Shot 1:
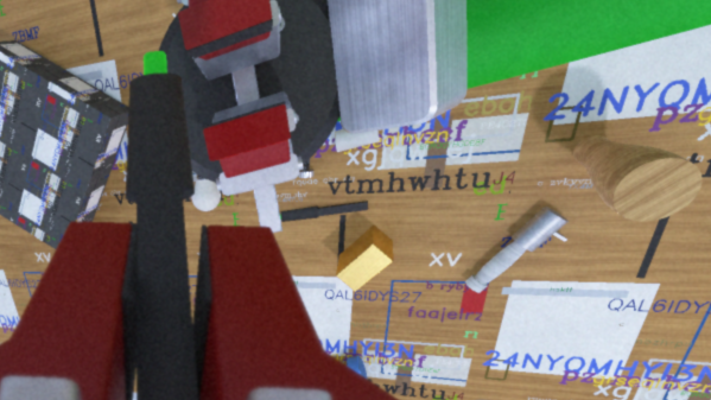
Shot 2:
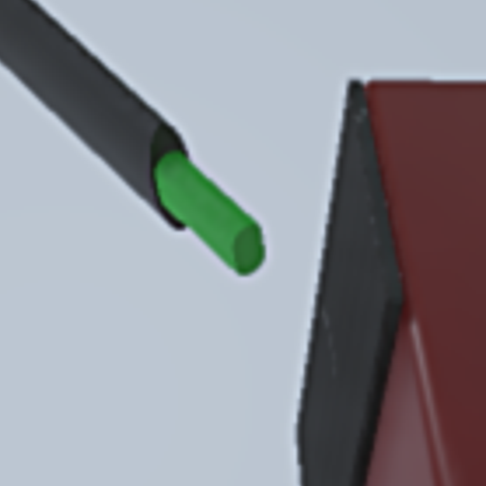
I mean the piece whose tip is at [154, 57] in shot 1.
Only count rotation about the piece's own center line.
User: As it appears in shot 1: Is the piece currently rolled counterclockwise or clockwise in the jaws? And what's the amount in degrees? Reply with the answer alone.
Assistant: 4 degrees counterclockwise

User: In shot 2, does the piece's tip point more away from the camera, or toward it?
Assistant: Toward

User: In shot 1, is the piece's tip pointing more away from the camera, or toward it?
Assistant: Away

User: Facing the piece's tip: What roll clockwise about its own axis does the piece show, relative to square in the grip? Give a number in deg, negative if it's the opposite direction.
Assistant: 4
